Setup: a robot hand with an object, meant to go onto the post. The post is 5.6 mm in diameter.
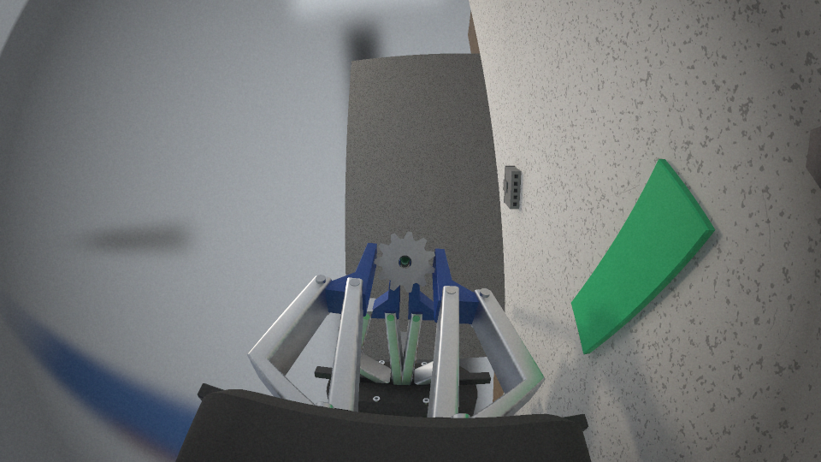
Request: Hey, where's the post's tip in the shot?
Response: (405,257)
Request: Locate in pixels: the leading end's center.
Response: (404,262)
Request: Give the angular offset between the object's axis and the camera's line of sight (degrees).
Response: 1
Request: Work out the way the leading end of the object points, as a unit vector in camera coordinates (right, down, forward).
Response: [-0.02, 0.13, 0.99]
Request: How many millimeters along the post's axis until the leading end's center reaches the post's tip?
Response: Unclear from nearly end-on: probably 0 to 15 mm. A look from the side would settle it.
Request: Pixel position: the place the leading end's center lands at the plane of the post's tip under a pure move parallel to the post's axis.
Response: (404,262)
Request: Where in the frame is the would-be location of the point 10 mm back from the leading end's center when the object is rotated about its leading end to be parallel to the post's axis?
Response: (405,262)
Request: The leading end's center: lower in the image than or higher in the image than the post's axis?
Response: Lower
